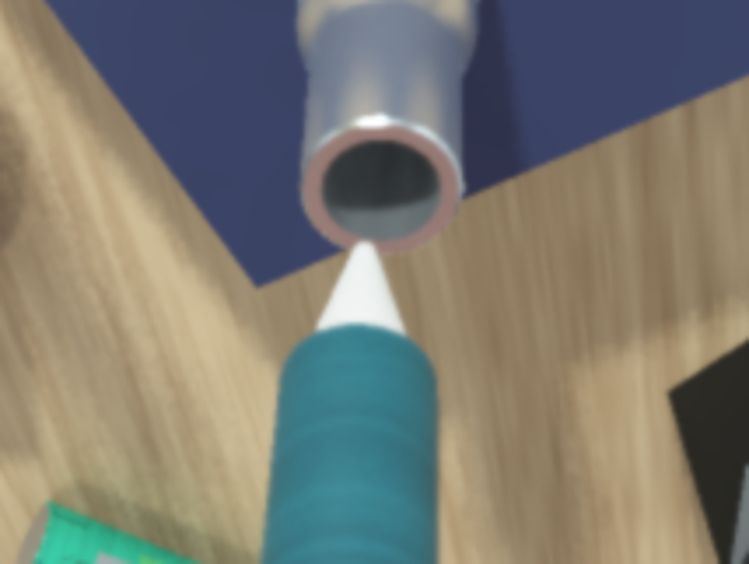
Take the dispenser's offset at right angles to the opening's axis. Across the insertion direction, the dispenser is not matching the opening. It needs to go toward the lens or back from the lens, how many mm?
Back from the lens, 3.4 mm.
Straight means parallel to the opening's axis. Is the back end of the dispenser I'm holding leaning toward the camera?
Yes.
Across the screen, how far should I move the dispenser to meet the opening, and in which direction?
1.4 mm to the right
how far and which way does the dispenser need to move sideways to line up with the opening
1.4 mm right
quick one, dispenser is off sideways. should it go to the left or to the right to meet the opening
to the right
